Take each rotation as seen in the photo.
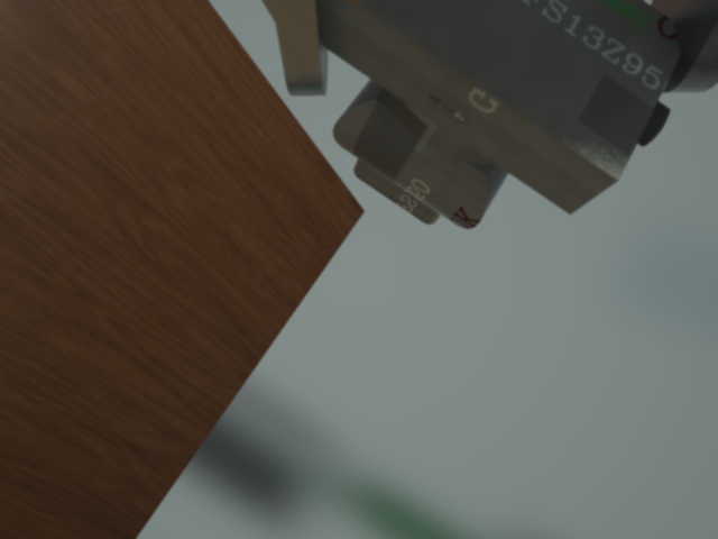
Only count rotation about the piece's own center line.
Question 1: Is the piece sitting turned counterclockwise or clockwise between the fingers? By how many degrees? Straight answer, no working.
Clockwise, 31.8°
